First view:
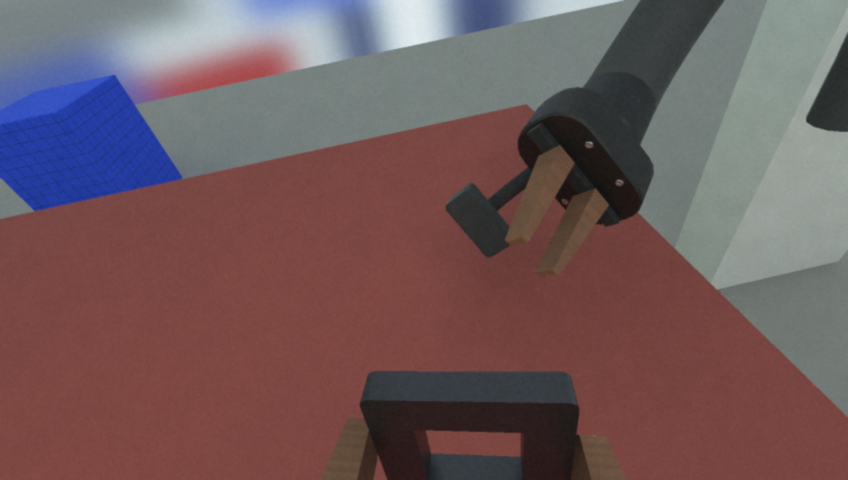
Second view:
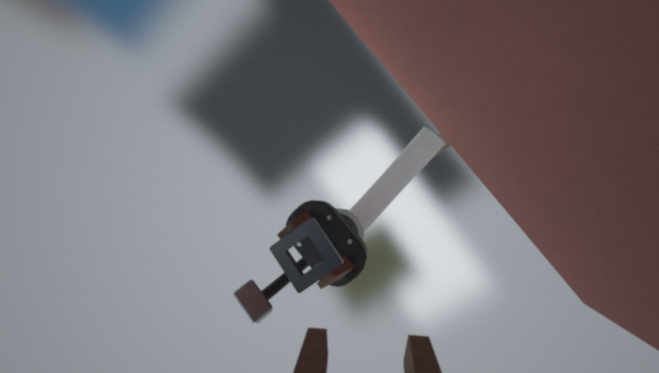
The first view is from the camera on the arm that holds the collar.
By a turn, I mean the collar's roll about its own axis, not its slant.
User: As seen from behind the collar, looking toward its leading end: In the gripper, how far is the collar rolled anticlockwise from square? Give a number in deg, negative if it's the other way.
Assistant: 6
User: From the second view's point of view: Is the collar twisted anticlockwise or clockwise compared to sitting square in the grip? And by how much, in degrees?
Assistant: clockwise, 6 deg
